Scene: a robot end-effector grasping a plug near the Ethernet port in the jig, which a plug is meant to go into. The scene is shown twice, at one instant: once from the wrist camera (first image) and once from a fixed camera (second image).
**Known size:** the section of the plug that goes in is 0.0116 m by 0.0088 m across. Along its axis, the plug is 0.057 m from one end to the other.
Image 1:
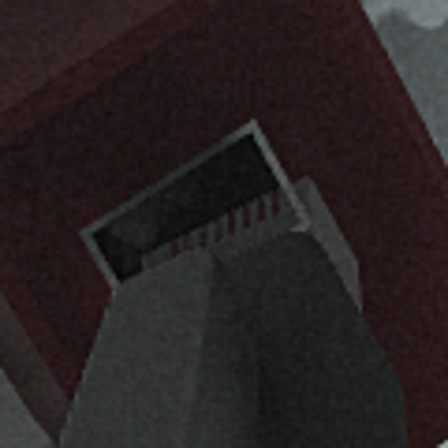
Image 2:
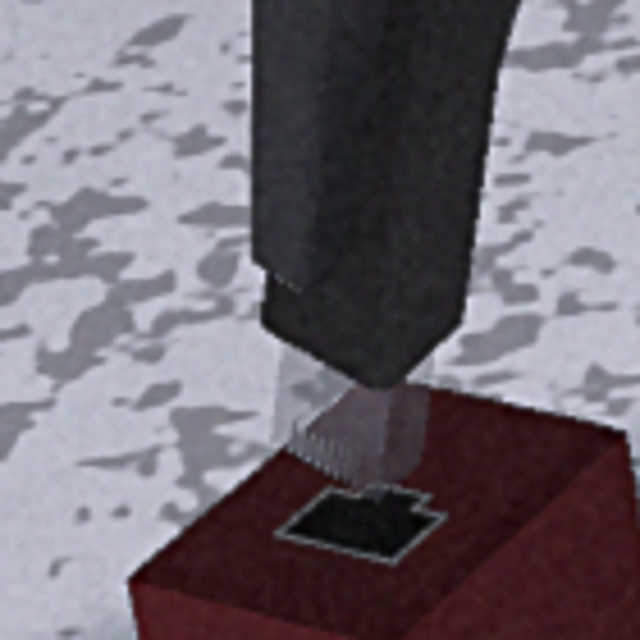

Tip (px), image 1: (250, 257)
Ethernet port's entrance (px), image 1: (197, 228)
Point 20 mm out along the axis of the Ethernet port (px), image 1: (301, 316)
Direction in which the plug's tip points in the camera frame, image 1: [-0.04, -0.46, 0.89]
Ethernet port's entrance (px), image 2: (360, 525)
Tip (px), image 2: (344, 453)
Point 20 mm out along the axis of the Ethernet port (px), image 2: (324, 326)
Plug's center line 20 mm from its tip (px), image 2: (367, 280)
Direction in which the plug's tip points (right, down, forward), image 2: [-0.14, 0.85, 0.50]
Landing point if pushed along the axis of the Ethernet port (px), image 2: (356, 518)
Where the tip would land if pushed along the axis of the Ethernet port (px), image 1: (216, 229)
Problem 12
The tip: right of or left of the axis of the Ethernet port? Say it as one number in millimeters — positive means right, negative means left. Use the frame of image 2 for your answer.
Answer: -0.2
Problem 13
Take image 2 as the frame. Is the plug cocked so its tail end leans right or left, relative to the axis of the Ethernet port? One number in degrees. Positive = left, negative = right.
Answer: -13
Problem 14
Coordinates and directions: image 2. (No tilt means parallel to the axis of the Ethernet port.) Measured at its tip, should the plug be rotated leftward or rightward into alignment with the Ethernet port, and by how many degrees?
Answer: Rightward, 13°
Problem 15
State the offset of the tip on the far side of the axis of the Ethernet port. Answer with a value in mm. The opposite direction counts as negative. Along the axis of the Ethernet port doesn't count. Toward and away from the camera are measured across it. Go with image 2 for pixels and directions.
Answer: 1.3
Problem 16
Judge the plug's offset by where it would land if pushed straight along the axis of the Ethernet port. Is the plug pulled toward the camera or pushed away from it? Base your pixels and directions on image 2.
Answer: pushed
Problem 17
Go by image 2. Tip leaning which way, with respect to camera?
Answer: Away from the camera.
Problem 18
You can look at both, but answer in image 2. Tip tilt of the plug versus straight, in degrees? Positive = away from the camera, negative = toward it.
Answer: +15°
